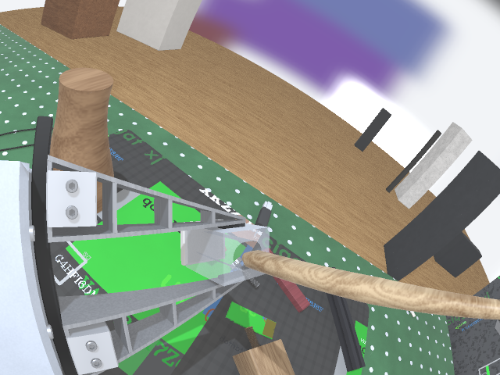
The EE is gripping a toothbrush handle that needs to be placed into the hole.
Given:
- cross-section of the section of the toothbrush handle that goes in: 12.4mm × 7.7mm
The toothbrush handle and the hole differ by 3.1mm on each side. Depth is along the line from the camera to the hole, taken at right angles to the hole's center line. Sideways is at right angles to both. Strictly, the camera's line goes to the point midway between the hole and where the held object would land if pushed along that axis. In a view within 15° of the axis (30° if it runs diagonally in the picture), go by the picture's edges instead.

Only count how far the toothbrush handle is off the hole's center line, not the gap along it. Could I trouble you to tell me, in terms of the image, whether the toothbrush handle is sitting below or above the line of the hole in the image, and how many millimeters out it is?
Below, 1 mm
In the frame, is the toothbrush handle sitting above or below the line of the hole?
Below
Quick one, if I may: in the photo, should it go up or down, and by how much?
Up, 1 mm
